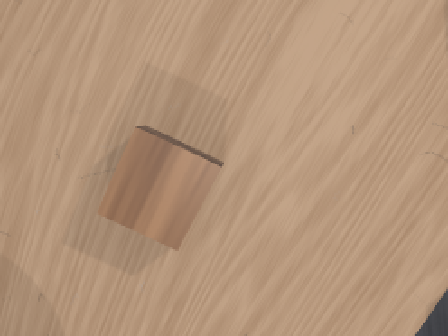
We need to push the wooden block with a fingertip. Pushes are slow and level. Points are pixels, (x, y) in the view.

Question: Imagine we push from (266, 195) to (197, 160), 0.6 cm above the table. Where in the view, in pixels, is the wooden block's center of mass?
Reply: (161, 186)

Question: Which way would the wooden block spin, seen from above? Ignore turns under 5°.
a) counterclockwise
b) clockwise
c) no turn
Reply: a
